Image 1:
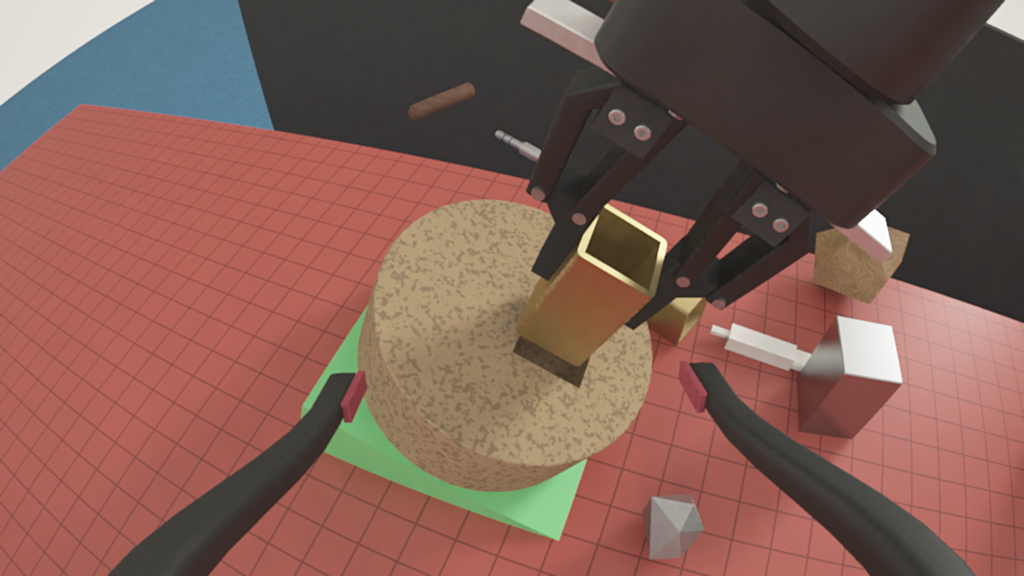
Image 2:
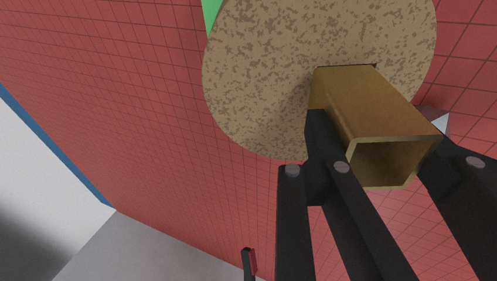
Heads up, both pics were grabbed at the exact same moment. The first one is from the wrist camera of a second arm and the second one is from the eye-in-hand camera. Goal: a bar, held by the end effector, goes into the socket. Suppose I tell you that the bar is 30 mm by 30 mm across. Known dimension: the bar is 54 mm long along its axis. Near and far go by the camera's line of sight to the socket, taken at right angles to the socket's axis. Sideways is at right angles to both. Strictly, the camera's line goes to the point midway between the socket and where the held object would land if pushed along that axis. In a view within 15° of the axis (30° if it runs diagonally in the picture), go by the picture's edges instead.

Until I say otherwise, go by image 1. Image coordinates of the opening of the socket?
(558, 340)
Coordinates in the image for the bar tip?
(558, 322)
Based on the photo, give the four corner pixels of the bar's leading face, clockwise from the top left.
(538, 279), (598, 313), (579, 368), (514, 332)
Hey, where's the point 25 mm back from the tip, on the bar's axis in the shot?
(586, 290)
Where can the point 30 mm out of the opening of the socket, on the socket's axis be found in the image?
(591, 305)
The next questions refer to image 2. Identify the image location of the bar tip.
(337, 92)
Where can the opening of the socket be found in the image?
(340, 90)
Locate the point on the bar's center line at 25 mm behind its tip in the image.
(353, 119)
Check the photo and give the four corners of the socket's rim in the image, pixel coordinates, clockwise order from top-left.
(317, 66), (377, 63), (359, 111), (309, 113)
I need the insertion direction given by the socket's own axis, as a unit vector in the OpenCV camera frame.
[-0.01, -0.69, 0.73]
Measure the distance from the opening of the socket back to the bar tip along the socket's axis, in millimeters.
7
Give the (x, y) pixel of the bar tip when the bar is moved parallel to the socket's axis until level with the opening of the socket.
(333, 86)
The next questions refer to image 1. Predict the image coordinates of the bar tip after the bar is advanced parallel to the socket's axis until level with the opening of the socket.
(551, 330)
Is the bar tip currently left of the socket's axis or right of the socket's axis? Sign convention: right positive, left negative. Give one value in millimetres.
-5
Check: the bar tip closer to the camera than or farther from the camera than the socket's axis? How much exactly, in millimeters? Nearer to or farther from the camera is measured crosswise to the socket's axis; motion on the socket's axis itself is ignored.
2 mm farther
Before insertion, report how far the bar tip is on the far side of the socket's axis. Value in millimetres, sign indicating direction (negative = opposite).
2
